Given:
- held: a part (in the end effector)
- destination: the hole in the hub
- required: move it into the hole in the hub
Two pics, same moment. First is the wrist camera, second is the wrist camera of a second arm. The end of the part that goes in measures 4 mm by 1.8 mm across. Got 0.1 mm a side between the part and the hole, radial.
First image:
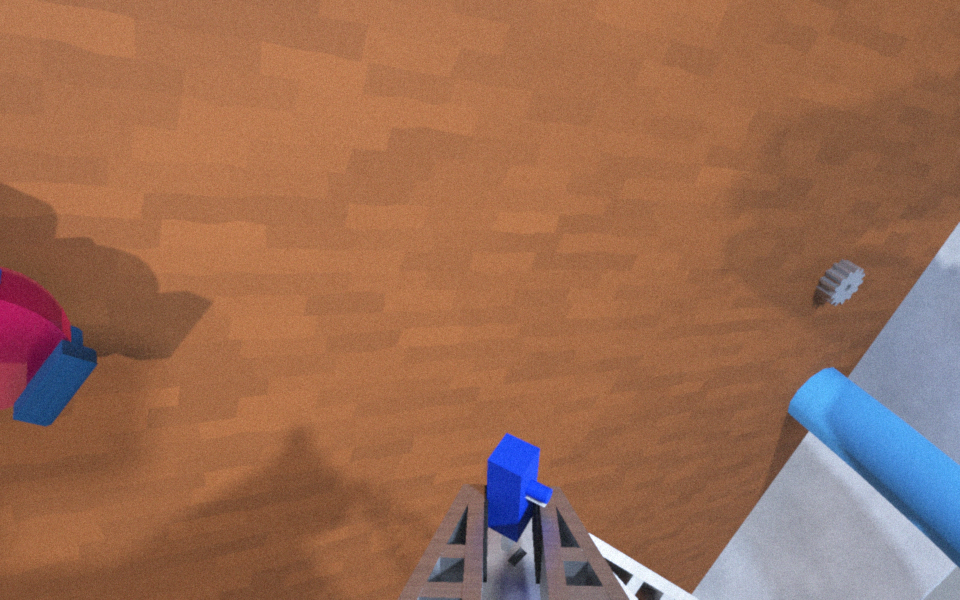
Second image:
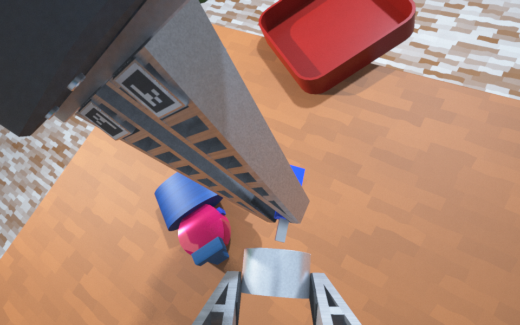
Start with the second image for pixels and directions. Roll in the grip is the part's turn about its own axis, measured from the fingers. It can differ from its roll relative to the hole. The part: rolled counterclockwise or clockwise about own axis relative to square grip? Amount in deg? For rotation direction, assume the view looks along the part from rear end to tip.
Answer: clockwise, 29°
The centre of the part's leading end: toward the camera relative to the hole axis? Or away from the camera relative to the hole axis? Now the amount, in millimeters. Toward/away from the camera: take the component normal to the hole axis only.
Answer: away, 1.9 mm
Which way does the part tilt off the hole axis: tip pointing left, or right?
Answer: left
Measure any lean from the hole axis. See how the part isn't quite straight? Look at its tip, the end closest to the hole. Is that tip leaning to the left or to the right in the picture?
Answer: Left
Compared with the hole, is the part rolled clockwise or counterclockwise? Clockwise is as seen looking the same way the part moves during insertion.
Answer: counterclockwise
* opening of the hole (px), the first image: (517, 556)
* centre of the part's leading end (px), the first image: (508, 543)
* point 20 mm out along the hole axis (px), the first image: (512, 516)
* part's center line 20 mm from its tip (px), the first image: (511, 491)
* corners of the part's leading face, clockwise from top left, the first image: (509, 534), (516, 538), (507, 553), (500, 549)
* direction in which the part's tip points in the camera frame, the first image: [0.00, 0.77, 0.63]
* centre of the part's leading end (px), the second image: (279, 241)
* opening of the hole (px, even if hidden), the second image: (279, 252)
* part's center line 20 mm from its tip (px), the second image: (289, 195)
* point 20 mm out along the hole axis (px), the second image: (282, 203)
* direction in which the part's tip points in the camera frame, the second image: [-0.22, 0.92, -0.32]
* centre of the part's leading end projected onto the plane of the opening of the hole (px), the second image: (278, 252)
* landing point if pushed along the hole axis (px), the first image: (509, 552)
